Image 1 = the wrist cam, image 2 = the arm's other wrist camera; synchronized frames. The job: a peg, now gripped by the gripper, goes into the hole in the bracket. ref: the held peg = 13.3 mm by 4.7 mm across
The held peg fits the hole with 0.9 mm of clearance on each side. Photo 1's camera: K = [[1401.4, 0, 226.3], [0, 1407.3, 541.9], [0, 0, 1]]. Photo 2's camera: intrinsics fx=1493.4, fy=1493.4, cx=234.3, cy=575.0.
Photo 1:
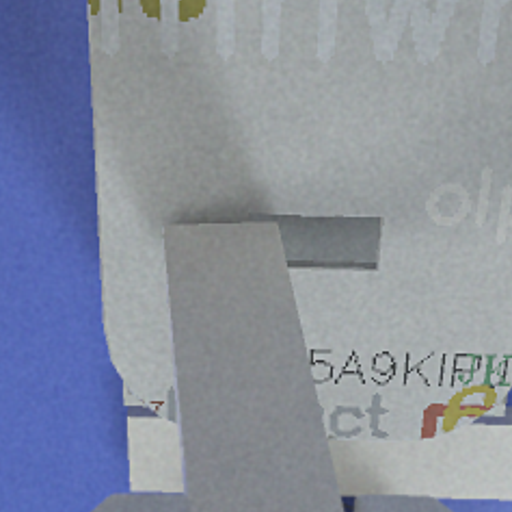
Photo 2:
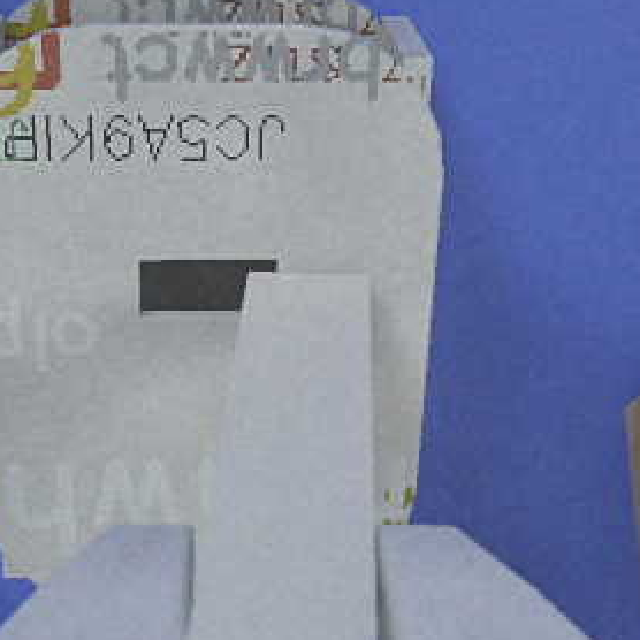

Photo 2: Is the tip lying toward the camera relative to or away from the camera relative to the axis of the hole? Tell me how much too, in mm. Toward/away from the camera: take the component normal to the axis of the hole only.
Away, 1.9 mm
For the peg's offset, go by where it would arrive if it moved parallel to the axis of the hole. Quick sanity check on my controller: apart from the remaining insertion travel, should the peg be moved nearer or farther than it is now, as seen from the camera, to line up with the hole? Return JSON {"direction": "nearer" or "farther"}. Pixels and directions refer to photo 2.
{"direction": "nearer"}
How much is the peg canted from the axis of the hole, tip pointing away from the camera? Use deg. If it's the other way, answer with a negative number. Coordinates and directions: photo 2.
+1
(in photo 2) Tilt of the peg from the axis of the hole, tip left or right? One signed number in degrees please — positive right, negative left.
+6
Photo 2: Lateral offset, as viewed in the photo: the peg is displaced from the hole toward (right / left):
Right
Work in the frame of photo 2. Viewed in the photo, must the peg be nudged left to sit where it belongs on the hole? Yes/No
Yes
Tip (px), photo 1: (219, 242)
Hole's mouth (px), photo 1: (314, 242)
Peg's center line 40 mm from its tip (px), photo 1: (251, 441)
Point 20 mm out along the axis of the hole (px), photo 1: (317, 330)
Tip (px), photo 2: (307, 293)
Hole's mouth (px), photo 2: (208, 289)
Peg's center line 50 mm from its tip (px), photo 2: (291, 521)
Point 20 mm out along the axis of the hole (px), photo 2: (213, 366)
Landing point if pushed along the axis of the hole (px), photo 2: (307, 290)
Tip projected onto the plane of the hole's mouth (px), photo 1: (220, 238)
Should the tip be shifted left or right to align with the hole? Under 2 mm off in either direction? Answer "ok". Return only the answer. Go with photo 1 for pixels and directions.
Right
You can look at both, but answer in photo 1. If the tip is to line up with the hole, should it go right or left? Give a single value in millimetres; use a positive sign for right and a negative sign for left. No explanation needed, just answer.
+11.1
